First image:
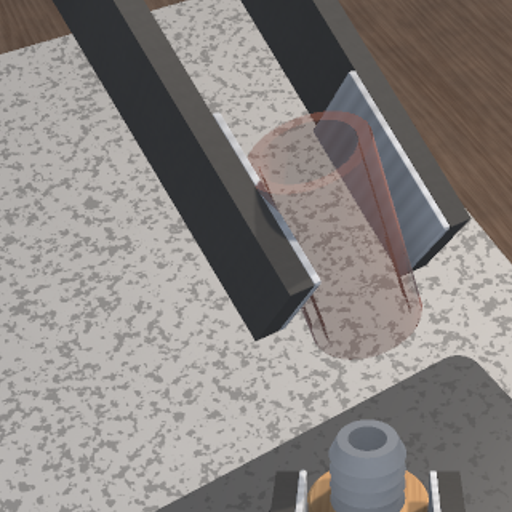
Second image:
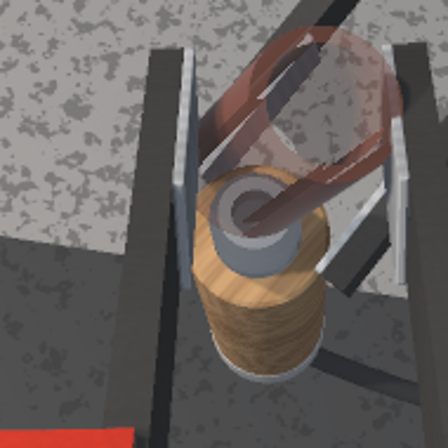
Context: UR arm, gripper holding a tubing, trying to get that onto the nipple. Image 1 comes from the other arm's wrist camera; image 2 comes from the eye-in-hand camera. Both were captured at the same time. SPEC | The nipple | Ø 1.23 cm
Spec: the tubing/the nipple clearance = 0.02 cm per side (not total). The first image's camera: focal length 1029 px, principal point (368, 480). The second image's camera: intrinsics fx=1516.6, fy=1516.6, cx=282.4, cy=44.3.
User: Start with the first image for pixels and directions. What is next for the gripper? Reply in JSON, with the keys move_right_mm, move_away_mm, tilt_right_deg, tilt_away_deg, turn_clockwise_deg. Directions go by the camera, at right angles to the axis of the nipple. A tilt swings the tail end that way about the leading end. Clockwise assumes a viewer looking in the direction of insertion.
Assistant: {"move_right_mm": 0.0, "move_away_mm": -0.1, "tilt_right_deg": 14, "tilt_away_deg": 10, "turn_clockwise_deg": 0}

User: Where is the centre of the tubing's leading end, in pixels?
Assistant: (366, 319)

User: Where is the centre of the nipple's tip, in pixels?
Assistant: (367, 438)

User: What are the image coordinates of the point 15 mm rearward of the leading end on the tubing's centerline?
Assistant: (338, 236)

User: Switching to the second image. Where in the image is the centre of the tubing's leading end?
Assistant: (248, 169)

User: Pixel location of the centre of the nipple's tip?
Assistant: (254, 212)

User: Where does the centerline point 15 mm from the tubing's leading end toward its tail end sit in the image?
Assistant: (287, 136)

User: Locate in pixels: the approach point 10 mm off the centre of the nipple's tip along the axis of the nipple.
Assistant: (252, 193)

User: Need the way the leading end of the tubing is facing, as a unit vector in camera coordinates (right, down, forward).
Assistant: [-0.29, 0.31, 0.91]

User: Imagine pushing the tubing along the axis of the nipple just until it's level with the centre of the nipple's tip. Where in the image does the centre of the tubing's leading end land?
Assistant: (254, 213)

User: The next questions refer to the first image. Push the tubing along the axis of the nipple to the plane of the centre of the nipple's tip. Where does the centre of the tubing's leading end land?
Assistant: (367, 437)
